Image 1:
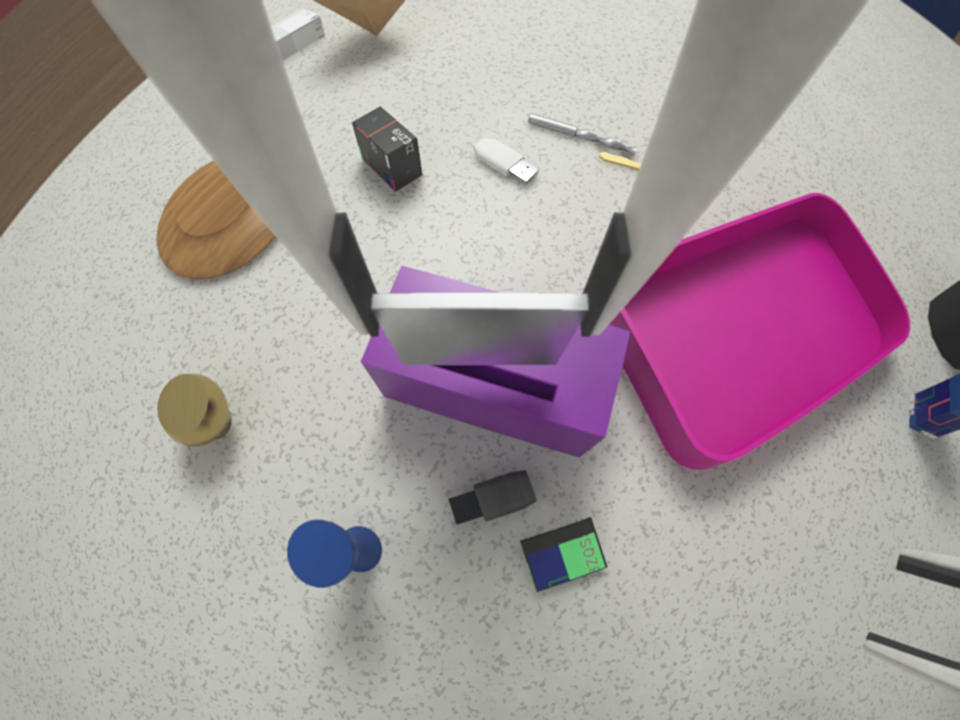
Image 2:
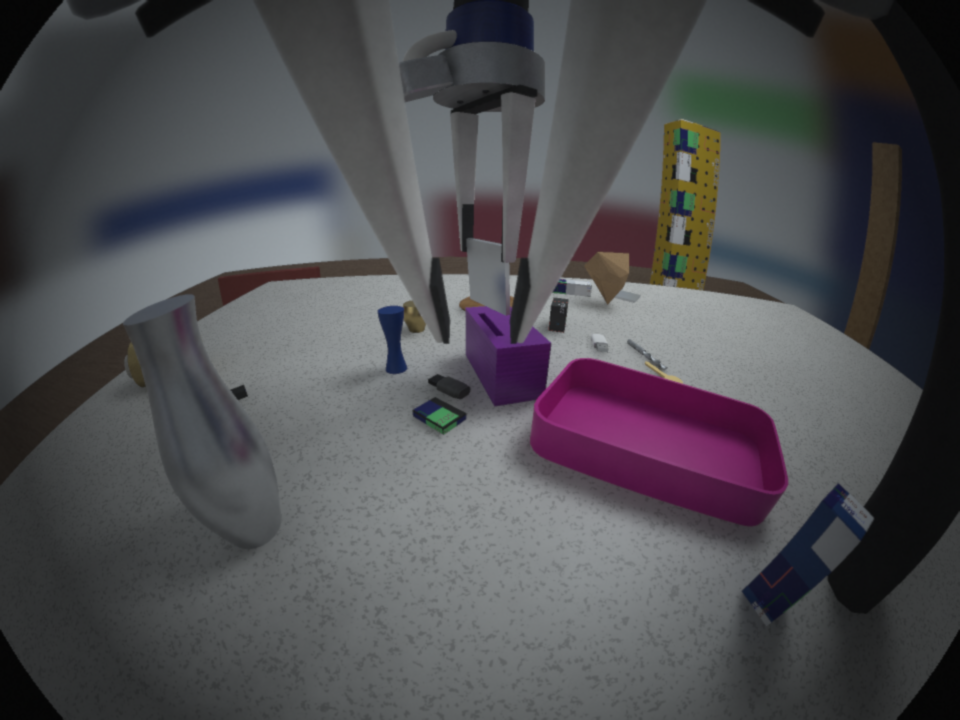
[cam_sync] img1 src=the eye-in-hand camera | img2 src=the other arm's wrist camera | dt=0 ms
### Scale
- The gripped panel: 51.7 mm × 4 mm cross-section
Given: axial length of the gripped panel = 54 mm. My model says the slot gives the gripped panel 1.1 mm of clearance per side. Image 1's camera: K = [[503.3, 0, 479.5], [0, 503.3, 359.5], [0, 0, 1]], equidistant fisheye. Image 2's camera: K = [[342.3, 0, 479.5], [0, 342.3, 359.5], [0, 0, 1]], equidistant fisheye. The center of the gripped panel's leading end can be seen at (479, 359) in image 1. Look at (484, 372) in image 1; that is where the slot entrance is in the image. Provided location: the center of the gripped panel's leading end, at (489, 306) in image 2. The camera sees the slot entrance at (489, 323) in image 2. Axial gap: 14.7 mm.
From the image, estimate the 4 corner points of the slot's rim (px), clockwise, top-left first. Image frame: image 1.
(418, 344), (557, 386), (553, 401), (412, 358)

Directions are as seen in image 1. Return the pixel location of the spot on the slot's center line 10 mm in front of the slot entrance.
(484, 363)

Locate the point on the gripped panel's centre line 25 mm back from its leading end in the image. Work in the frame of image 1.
(479, 337)

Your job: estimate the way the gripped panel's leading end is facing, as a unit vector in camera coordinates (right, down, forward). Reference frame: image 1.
[0.00, 0.25, 0.97]

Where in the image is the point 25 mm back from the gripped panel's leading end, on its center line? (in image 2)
(487, 277)

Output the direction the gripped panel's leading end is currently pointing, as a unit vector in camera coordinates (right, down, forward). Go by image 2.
[0.05, 0.87, 0.50]

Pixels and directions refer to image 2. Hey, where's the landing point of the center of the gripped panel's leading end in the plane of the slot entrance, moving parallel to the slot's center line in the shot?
(488, 322)

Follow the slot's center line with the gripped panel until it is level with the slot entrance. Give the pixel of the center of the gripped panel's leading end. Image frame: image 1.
(479, 372)

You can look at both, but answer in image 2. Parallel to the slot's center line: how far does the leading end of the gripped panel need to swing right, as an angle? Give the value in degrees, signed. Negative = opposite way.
-4

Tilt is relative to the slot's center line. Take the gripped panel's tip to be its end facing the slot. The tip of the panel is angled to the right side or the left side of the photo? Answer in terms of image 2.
It is angled to the right side.

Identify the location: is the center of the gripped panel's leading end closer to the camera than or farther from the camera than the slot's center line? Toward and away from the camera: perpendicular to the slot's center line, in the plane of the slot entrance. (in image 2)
farther

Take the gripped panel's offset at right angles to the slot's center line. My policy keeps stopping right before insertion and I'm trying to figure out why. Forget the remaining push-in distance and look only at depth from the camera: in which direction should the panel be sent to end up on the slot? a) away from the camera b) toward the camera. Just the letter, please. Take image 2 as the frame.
b

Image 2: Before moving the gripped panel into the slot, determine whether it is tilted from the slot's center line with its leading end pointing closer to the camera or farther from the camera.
farther

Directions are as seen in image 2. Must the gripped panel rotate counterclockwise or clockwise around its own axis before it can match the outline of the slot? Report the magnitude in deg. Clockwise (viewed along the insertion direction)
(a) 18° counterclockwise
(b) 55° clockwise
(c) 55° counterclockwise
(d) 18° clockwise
d
